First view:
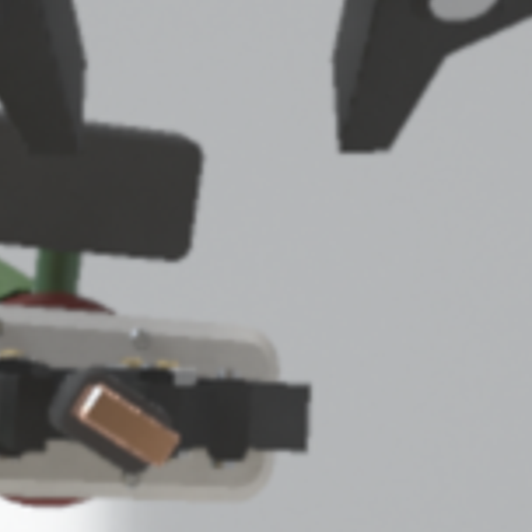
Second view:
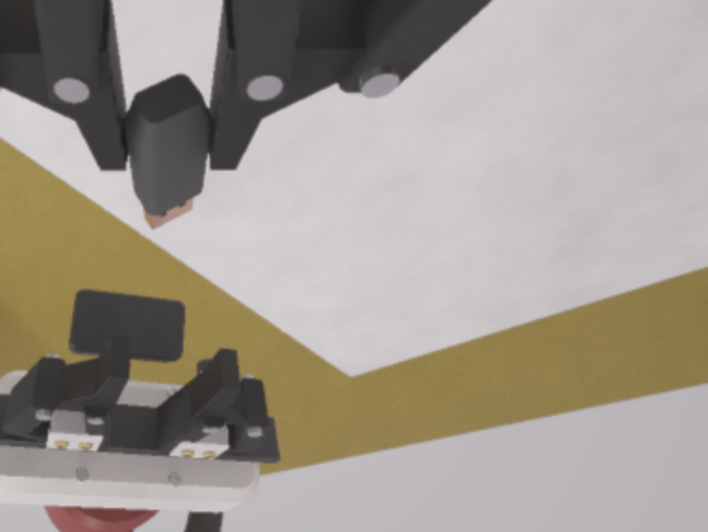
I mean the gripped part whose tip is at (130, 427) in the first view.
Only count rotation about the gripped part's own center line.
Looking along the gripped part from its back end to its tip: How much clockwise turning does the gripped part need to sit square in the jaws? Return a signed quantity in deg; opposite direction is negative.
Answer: 29

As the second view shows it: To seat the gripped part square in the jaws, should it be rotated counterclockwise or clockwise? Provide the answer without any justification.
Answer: clockwise

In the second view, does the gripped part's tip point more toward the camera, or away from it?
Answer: away
